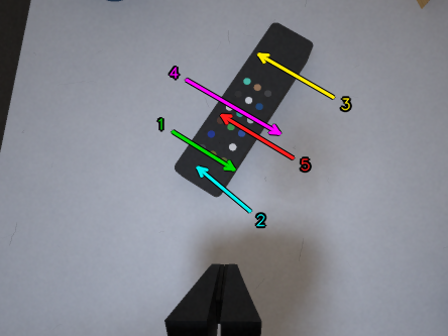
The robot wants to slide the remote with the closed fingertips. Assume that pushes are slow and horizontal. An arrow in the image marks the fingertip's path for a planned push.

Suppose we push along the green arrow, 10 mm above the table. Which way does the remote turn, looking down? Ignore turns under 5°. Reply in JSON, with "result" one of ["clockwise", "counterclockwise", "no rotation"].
{"result": "counterclockwise"}
